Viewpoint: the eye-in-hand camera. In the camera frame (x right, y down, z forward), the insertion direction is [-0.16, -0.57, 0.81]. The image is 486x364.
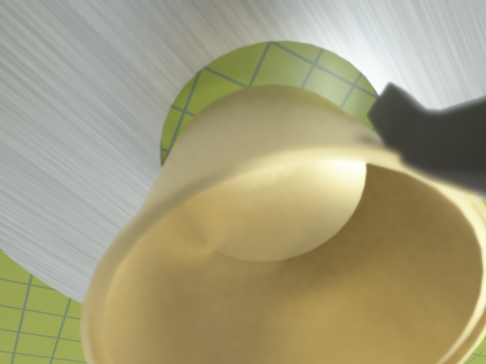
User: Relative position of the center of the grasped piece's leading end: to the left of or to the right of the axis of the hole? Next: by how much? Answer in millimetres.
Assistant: 3.9 mm left

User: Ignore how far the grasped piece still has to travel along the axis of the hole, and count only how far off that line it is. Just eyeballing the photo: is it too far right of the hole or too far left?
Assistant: It's too far left.
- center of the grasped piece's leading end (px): (271, 185)

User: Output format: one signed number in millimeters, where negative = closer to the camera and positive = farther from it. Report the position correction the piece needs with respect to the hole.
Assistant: -0.7
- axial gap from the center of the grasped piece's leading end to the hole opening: 10.1 mm
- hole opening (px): (279, 162)
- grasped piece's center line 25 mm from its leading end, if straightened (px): (284, 244)
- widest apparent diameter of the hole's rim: 230 px
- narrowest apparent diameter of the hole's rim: 205 px
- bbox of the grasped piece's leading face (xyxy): [168, 84, 366, 261]
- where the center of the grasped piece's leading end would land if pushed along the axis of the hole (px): (267, 167)

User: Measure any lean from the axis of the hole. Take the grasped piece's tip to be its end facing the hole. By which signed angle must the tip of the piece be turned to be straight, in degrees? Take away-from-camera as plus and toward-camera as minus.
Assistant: -2.3°

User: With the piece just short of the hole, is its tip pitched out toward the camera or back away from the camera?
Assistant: Back away from the camera
